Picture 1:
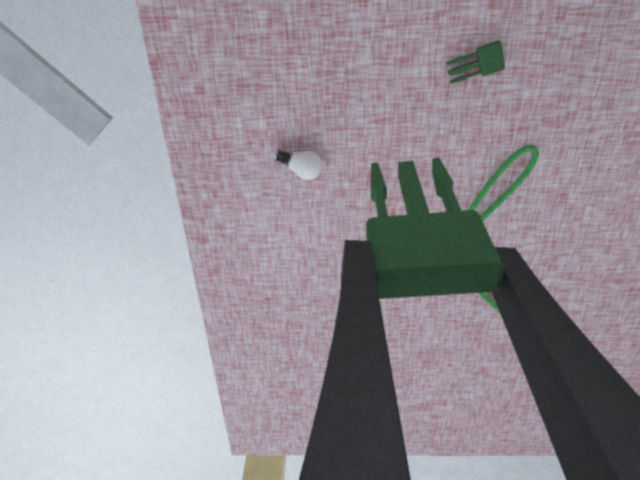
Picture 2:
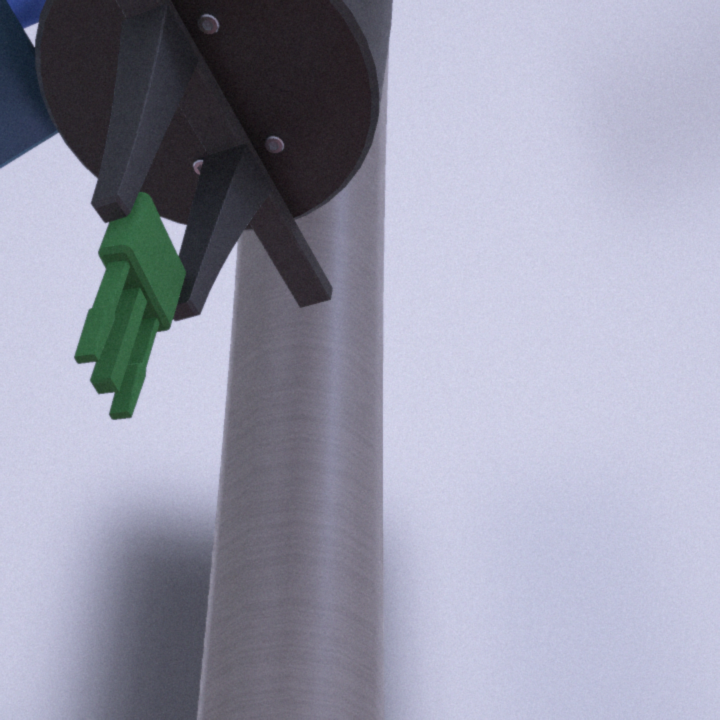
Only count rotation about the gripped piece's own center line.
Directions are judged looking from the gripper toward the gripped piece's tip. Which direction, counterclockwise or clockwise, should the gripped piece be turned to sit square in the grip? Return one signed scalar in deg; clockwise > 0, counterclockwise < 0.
9.4

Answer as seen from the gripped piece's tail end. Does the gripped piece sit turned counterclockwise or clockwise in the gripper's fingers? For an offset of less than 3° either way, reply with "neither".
Counterclockwise

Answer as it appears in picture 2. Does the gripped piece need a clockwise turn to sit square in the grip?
No

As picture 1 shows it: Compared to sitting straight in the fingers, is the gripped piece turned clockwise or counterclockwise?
Counterclockwise
